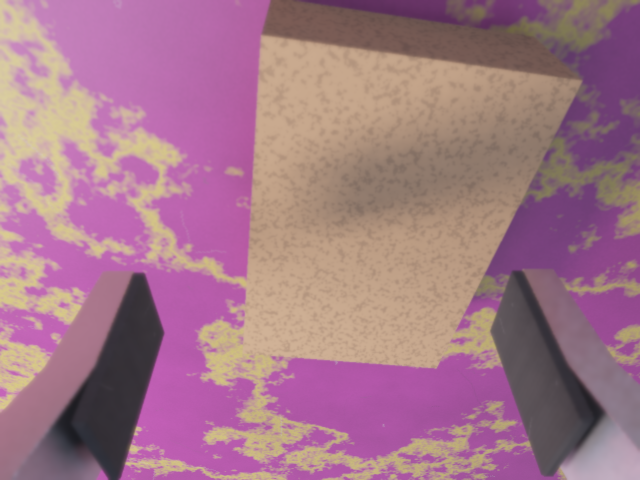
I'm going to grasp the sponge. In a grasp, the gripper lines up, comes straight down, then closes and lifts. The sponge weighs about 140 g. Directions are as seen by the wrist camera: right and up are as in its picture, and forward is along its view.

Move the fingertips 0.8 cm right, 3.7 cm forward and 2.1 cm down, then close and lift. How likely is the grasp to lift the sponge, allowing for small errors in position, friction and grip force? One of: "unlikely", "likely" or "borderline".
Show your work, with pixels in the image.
Open fingertips: (226, 357) and (478, 356)
Their height above the table: 3.7 cm
Way in: clear.
Between the pads: nothing. They close 0.9 cm short of it.
Answer: unlikely
